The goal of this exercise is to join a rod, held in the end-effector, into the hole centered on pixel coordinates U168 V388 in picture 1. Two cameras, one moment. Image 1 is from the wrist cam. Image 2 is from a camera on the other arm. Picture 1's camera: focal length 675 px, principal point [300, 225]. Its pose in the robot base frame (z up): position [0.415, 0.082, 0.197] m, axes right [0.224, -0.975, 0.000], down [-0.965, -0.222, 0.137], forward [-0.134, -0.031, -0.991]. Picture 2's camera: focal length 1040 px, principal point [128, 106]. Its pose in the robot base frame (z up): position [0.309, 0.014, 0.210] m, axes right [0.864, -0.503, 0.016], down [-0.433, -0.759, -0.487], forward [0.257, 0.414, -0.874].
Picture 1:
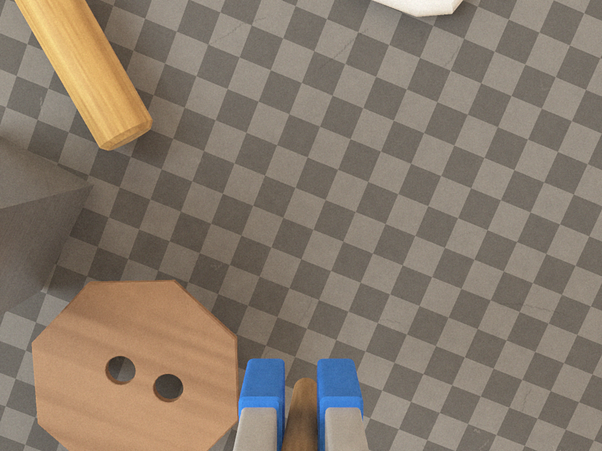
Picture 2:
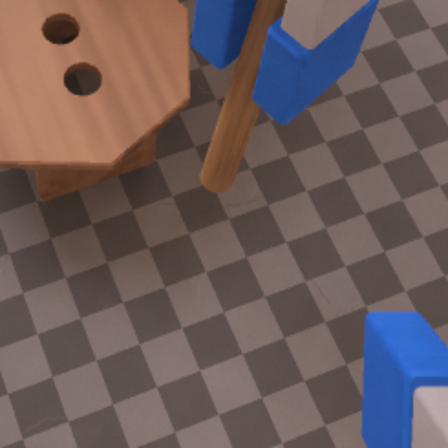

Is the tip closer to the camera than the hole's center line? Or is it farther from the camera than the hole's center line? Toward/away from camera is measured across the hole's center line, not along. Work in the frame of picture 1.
closer
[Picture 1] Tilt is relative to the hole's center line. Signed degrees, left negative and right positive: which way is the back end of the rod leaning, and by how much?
-4°
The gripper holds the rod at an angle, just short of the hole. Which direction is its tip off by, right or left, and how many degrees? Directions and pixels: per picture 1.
Right, 4 degrees
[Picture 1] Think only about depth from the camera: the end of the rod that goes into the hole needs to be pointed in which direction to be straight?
Toward the camera
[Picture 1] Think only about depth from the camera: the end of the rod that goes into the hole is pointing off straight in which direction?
Away from the camera
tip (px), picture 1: [306, 390]
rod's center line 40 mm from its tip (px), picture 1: [300, 440]
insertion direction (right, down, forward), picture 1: [0.00, -0.14, 0.99]
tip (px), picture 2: [216, 178]
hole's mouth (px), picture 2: [82, 79]
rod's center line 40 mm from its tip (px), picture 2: [274, 14]
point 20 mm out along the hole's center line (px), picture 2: [80, 16]
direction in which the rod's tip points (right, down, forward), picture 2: [-0.13, 0.60, 0.79]
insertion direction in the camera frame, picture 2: [-0.02, 0.49, 0.87]
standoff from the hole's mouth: 5 mm
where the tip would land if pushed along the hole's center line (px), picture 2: [213, 191]
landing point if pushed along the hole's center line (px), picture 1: [305, 381]
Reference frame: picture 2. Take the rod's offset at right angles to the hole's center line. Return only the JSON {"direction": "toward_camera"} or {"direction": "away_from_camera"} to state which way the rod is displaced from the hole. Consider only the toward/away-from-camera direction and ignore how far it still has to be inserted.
{"direction": "toward_camera"}
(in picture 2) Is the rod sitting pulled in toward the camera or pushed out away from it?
Pulled in toward the camera, 20 mm.
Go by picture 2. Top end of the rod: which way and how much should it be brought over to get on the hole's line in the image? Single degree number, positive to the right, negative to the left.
-6°
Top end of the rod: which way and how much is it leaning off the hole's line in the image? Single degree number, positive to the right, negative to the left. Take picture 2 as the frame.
6°
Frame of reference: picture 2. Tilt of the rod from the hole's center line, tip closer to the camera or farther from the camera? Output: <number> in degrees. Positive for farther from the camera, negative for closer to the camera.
-9
